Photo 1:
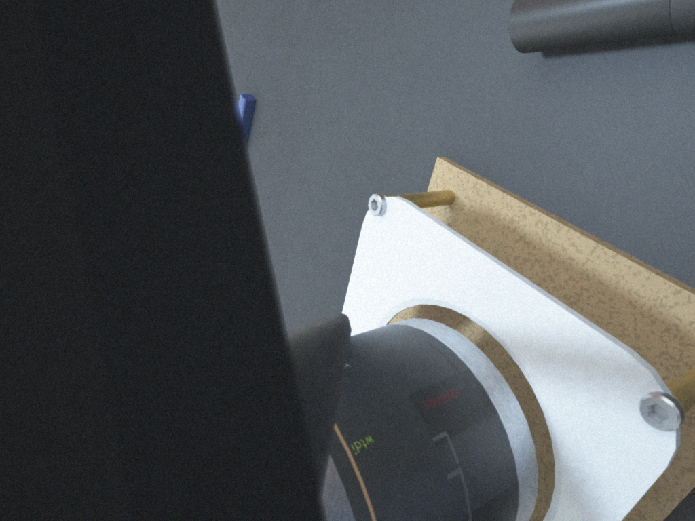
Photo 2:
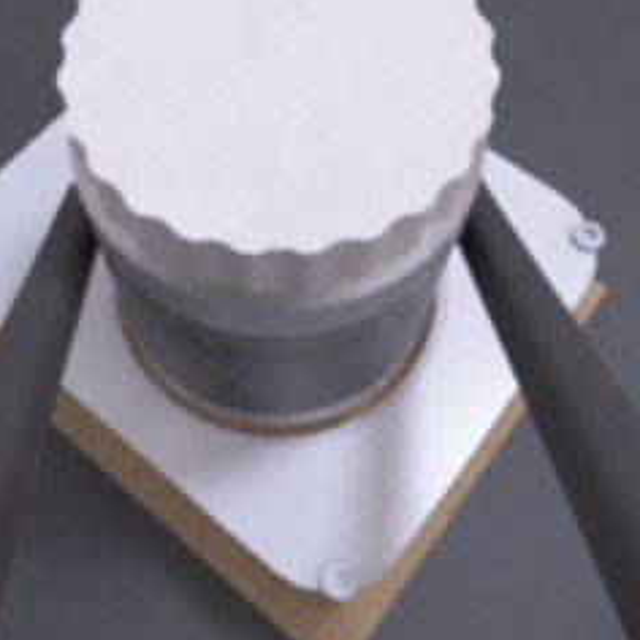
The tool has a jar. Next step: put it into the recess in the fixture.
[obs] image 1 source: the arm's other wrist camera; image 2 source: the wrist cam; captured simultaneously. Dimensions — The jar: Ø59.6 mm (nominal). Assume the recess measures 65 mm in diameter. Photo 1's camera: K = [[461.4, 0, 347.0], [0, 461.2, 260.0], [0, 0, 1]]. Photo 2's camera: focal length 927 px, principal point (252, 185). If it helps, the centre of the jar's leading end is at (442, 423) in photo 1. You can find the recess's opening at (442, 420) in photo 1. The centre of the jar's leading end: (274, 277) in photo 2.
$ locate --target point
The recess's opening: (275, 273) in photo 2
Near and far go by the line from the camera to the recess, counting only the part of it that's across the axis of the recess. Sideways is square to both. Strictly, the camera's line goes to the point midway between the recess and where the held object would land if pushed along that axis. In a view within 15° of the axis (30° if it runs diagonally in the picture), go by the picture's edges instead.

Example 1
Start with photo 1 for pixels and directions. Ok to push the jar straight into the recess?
Yes. It's lined up and straight, so guide it straight in.
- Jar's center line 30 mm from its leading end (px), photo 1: (354, 468)
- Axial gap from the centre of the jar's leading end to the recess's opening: 2 mm
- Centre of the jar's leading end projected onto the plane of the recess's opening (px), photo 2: (274, 280)
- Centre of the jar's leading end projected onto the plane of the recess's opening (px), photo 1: (447, 421)

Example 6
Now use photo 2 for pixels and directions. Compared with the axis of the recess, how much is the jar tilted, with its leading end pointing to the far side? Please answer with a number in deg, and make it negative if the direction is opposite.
0
